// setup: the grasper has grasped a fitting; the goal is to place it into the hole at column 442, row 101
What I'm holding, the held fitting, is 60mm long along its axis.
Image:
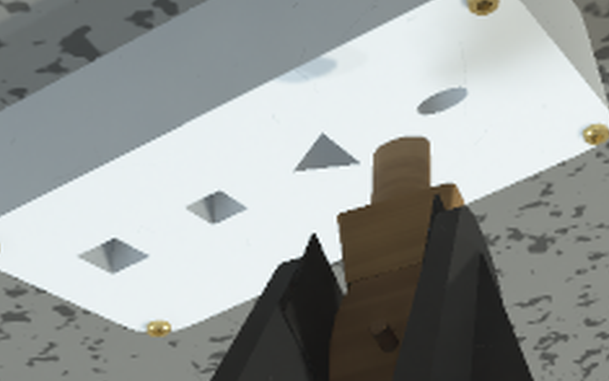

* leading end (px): (401, 148)
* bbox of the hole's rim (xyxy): [416, 87, 468, 114]
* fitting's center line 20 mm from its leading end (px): (400, 225)
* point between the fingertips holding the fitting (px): (397, 266)
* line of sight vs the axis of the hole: 52°
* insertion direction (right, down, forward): [-0.18, -0.79, 0.59]
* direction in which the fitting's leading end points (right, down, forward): [-0.07, -0.65, 0.76]
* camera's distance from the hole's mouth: 22.5 cm
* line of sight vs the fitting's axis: 42°
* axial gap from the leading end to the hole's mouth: 17 mm
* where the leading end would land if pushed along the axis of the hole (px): (391, 78)

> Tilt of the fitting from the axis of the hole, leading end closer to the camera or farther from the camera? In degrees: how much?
13° farther

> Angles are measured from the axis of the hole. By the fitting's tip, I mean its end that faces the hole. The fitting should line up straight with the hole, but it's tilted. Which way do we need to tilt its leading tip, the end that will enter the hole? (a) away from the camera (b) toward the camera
b

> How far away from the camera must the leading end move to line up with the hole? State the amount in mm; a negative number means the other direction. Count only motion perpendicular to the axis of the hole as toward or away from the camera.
10

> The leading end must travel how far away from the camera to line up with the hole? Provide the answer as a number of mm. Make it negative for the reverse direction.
10

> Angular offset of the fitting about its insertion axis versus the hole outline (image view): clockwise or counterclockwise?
clockwise

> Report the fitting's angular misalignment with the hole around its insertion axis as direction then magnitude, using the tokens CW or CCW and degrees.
CW 11

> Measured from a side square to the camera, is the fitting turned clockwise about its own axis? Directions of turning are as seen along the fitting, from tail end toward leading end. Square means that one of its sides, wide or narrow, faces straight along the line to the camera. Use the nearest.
no

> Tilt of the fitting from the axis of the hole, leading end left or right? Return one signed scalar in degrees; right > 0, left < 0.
6
